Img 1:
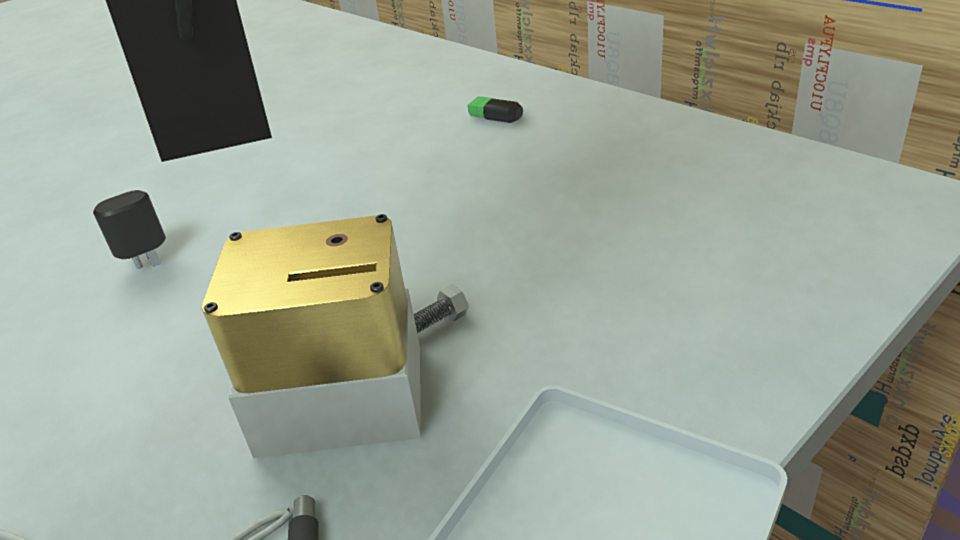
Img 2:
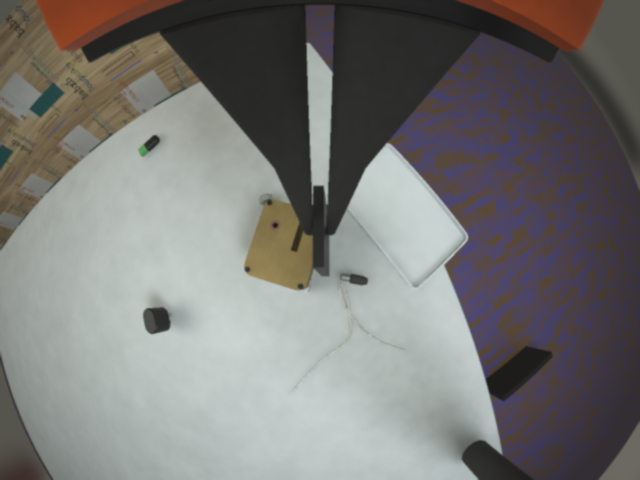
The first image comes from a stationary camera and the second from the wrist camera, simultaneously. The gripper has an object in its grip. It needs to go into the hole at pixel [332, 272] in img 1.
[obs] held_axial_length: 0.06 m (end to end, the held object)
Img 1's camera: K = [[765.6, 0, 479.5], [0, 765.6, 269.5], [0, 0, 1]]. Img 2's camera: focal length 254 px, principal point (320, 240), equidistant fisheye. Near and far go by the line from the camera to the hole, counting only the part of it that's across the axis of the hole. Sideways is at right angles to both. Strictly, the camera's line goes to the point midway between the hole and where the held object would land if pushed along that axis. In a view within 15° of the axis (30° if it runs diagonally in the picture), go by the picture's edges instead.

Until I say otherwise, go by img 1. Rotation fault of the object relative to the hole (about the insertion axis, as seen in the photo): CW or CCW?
CCW
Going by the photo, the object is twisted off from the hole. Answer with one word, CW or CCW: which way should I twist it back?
CW
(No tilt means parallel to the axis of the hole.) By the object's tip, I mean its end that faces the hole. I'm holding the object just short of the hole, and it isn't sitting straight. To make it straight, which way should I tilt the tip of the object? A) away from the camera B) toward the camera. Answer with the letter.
A
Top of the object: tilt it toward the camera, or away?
Toward
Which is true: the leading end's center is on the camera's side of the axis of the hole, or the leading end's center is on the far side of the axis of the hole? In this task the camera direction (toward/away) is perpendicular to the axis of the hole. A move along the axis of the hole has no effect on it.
Camera's side
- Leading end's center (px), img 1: (217, 147)
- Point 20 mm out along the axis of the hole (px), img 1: (322, 237)
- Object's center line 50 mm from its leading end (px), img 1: (176, 10)
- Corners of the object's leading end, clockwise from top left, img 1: (161, 157), (270, 133), (272, 138), (161, 162)
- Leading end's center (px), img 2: (325, 247)
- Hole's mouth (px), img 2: (299, 232)
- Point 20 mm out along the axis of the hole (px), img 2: (297, 227)
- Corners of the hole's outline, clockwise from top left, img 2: (302, 213), (308, 214), (296, 252), (290, 250)
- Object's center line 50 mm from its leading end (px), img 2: (320, 229)
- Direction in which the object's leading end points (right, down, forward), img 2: [0.08, 0.21, 0.97]
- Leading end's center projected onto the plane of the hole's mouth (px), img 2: (324, 260)
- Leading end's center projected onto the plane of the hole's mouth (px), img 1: (276, 323)
